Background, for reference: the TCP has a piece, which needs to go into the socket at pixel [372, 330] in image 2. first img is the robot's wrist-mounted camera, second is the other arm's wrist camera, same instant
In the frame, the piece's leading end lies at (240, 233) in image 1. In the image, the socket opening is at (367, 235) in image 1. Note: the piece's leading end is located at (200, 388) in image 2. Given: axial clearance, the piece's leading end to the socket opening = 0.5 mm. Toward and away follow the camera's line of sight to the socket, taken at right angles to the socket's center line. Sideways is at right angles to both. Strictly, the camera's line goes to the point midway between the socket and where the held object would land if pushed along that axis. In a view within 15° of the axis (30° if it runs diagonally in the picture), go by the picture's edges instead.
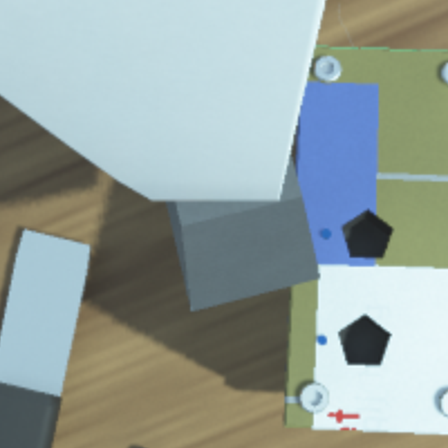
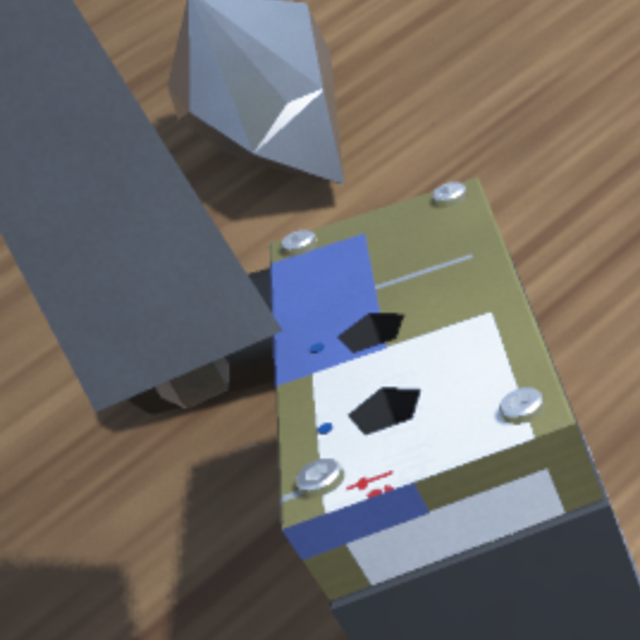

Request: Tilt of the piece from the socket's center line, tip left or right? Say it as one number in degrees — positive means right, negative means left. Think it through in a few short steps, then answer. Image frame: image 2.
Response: Tip at (200, 388)
30 mm back along its center line: (84, 189)
If it were straight, that would be at (71, 196)
The difference has a component of 14.3 px right
At about 9.01 px/mm, that's 14.3 / 9.01 = 1.6 mm
Its back end leans asin(1.6 / 30) = 3° that way, so its tip points left
Answer: -3
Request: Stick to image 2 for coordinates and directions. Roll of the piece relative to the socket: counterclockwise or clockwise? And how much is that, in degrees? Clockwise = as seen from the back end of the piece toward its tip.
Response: Counterclockwise, 17 deg
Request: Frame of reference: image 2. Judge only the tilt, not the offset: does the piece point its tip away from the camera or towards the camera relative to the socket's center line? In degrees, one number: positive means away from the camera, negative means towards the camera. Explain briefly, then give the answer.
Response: Tip at (200, 388)
30 mm back along its center line: (84, 189)
If it were straight, that would be at (71, 196)
The difference has a component of 3.0 px away from the camera
At about 2.92 px/mm, that's 3.0 / 2.92 = 1.0 mm
Its back end leans asin(1.0 / 30) = 2° that way, so its tip points towards the camera
Answer: -2
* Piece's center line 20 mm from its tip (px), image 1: (235, 207)
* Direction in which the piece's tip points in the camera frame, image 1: [-0.04, 0.26, 0.97]
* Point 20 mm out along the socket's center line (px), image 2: (310, 207)
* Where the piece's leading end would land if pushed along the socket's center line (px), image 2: (201, 390)
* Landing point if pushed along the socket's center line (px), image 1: (240, 234)
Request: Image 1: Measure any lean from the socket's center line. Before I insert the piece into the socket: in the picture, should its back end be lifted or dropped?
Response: Dropped
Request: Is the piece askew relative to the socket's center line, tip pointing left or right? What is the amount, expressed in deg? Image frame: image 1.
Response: Left, 3 deg
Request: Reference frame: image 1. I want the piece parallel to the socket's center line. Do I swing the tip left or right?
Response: Right
